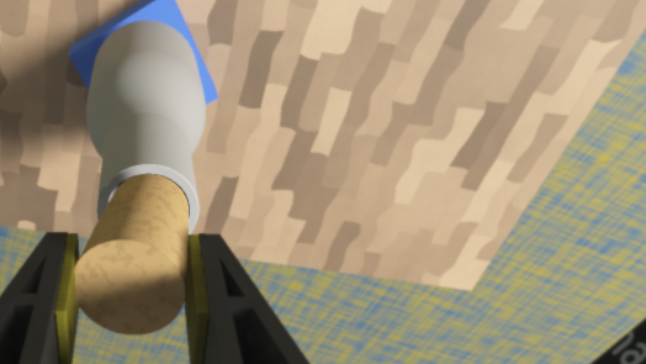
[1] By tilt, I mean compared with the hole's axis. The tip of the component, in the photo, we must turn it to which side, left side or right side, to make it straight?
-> left
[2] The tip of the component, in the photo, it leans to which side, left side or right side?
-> right
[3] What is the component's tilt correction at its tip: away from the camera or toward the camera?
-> The tip needs 1.9° toward the camera.
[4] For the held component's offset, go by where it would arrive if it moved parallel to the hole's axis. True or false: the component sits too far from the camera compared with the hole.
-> False
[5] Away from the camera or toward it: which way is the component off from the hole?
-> toward
